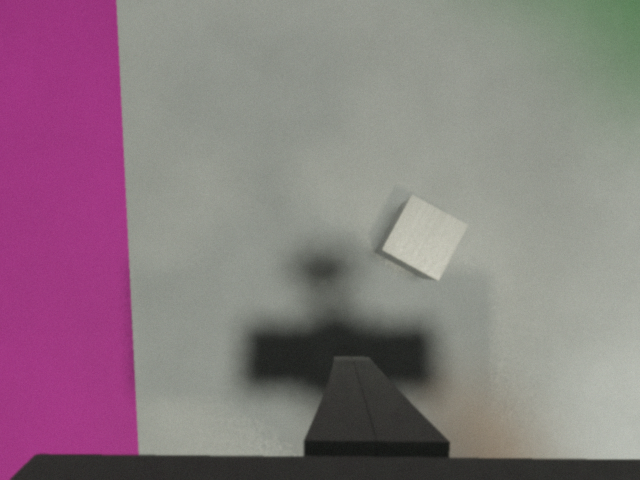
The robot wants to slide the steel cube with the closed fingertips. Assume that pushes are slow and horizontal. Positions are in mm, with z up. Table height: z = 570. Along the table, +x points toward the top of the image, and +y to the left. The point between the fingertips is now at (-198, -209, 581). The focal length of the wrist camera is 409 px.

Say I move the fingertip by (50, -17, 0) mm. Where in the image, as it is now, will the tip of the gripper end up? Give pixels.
(397, 222)

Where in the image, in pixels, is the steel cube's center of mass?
(417, 239)

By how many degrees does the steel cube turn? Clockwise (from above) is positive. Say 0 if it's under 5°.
45

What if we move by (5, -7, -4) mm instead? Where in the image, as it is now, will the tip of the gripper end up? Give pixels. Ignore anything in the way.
(368, 346)
